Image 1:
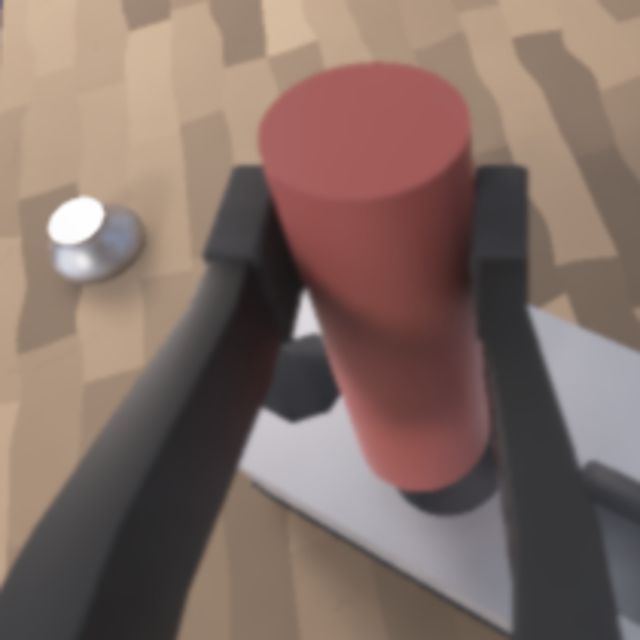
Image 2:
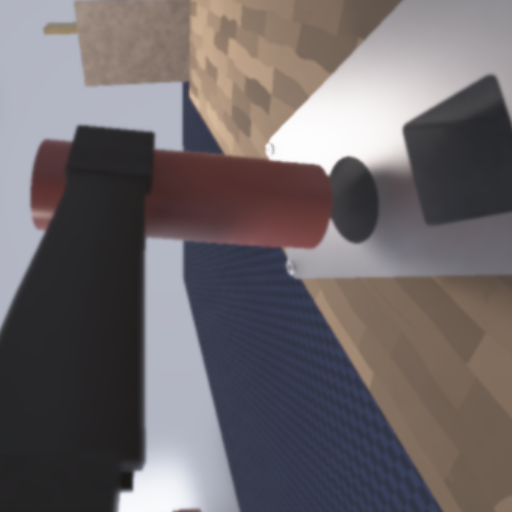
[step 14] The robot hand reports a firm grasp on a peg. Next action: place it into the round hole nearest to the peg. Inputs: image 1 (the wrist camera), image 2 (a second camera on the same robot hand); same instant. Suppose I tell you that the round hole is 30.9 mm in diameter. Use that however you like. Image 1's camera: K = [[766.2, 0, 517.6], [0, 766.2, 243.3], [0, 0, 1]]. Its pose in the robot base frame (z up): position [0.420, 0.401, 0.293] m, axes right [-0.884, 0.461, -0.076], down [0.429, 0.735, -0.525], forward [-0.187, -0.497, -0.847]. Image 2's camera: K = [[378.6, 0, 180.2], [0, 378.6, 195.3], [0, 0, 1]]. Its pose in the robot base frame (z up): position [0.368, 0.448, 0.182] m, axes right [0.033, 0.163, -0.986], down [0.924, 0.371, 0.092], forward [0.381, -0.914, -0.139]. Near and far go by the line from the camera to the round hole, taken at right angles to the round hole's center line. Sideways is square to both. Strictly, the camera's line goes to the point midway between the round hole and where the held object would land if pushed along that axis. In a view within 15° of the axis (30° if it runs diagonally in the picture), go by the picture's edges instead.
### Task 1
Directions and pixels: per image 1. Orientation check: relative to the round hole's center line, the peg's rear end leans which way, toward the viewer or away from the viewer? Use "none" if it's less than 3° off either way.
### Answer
away
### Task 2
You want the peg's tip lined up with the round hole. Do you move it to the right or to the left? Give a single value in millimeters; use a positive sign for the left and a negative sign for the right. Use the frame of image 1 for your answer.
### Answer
-2.7
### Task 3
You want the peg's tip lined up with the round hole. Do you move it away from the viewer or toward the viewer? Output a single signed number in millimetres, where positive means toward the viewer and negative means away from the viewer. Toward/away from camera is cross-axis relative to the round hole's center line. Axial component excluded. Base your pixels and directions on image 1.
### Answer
4.0
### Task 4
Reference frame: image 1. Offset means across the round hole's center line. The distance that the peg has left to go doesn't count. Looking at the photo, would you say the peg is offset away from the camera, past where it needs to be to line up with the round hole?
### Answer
Yes
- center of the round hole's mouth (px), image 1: (449, 452)
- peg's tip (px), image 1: (424, 428)
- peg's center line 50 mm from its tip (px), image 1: (399, 301)
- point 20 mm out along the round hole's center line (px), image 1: (436, 426)
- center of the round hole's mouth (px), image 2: (349, 199)
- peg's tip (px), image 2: (310, 206)
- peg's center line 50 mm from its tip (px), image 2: (171, 194)
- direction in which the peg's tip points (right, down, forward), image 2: [0.99, 0.08, 0.09]
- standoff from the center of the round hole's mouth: 12.1 mm
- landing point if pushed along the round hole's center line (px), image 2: (342, 202)
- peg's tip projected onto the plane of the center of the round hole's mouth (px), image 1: (432, 444)
